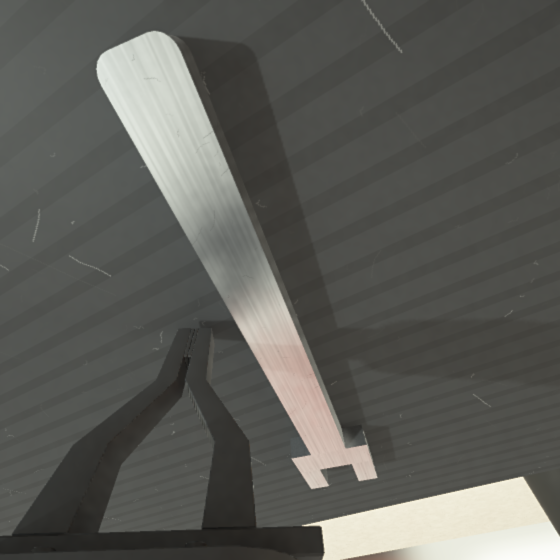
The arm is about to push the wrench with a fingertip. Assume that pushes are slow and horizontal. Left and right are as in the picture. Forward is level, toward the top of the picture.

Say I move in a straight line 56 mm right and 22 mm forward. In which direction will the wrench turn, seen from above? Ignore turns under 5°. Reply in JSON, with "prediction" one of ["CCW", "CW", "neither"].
{"prediction": "CW"}

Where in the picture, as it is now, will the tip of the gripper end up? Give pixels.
[320, 297]

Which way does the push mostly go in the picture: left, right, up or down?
right
